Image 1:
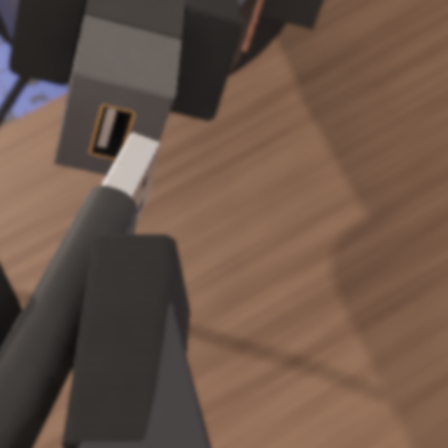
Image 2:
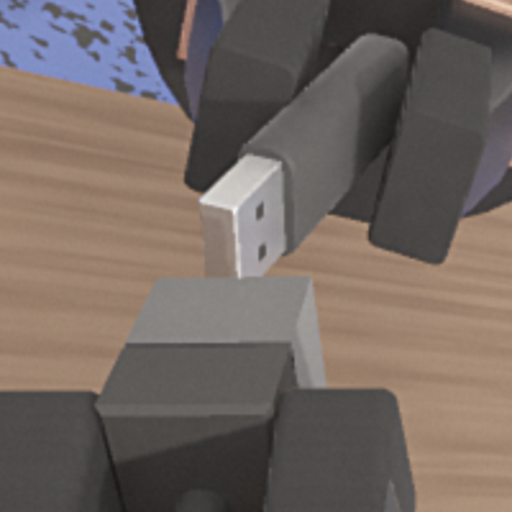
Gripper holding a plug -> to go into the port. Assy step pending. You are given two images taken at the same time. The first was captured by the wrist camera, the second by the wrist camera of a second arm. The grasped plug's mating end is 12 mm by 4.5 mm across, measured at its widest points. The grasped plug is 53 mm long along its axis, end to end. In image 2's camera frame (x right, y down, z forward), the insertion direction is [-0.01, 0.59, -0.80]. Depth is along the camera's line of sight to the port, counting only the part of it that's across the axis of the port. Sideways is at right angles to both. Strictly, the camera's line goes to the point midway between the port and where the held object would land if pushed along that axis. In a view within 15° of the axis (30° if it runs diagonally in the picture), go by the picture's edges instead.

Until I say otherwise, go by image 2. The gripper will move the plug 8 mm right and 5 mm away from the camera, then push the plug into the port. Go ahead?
Not yet. Swing the plug's rear end 13° left and 8° away from the camera, pivoting on its leading end. Twist it 6° clockwise, as seen from its rear end. Then make that move, and guide it straight in.
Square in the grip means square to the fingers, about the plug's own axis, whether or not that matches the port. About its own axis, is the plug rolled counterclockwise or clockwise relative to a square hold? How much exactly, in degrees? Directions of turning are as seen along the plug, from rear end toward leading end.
Clockwise, 15°
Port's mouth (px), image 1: [111, 133]
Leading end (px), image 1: [142, 163]
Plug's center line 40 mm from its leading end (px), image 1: [29, 377]
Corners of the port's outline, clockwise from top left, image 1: [103, 105], [133, 112], [118, 159], [91, 152]
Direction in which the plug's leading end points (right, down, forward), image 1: [0.25, -0.73, 0.63]
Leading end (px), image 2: [219, 251]
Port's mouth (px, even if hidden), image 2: [251, 370]
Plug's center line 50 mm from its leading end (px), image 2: [385, 79]
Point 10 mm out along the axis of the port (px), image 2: [268, 322]
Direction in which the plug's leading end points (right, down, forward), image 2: [-0.28, 0.59, -0.76]
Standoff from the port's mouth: 12 mm
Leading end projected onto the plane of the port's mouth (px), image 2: [196, 304]
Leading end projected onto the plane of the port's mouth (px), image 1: [149, 107]
